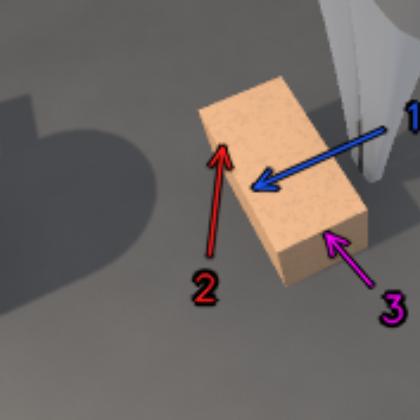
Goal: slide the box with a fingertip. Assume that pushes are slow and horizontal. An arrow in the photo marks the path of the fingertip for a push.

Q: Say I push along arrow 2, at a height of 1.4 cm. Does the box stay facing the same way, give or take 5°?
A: No.
